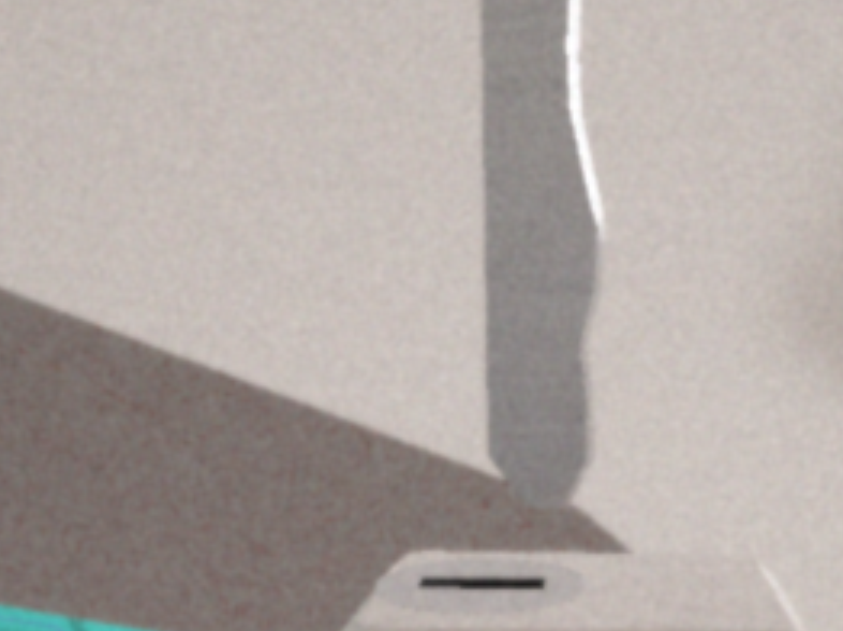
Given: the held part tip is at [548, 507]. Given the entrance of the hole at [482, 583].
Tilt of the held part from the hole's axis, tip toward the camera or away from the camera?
Toward
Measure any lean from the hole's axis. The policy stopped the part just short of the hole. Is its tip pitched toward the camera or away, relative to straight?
Its tip is pitched toward the camera.
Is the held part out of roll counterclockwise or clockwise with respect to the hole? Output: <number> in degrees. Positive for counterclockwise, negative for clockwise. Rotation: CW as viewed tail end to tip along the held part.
-12.6
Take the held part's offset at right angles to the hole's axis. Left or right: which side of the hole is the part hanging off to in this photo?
right
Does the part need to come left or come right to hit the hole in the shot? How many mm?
Left, 4.1 mm
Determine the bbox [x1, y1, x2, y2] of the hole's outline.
[416, 577, 545, 590]
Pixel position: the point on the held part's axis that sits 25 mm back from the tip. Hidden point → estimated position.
[546, 58]
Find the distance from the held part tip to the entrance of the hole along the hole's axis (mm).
4.8 mm
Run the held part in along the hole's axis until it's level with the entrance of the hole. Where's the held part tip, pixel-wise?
[548, 583]
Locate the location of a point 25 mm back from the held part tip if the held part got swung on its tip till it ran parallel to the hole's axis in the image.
[546, 41]
